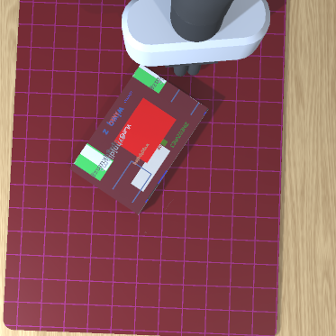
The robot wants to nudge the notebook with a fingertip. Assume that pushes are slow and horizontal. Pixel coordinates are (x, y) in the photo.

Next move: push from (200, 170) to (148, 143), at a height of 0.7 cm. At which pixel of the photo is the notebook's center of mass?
(139, 139)

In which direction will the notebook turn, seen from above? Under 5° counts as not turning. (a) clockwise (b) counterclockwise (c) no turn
c
